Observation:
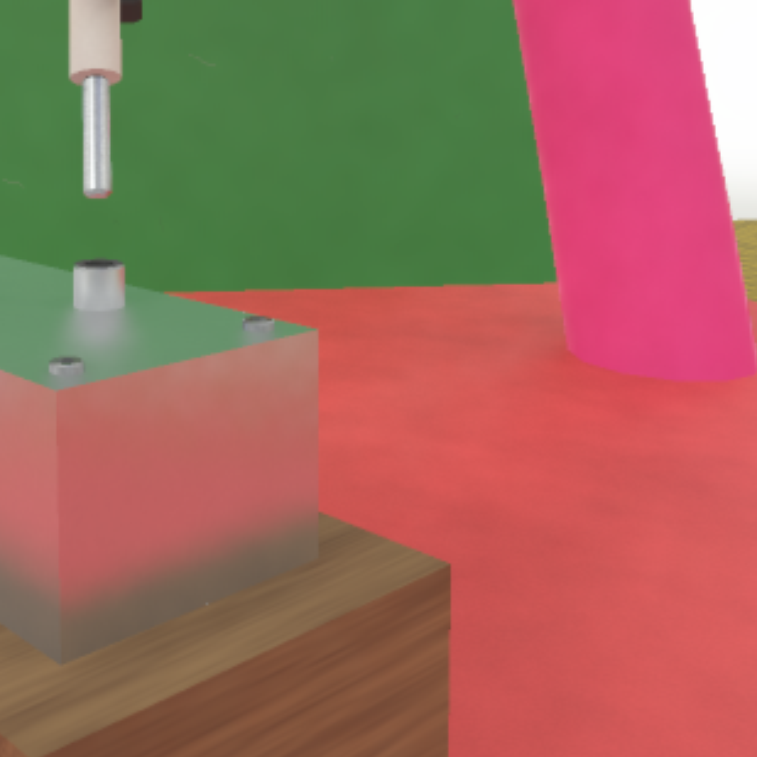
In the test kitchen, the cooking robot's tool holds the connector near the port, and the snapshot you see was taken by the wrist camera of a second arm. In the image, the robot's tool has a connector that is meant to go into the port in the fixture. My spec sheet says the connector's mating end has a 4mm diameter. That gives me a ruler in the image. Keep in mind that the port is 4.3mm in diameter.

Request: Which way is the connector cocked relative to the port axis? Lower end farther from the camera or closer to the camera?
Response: closer
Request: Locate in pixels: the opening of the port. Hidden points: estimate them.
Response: (98, 263)
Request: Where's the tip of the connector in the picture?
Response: (97, 196)
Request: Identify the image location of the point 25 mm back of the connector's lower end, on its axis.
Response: (95, 33)
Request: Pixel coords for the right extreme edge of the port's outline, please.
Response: (113, 263)
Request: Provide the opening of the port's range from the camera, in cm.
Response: 16.4 cm
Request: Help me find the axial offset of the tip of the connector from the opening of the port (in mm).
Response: 9.7 mm
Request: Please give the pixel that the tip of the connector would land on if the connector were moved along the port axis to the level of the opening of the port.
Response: (98, 263)
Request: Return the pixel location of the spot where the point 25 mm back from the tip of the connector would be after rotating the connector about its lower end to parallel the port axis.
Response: (94, 20)
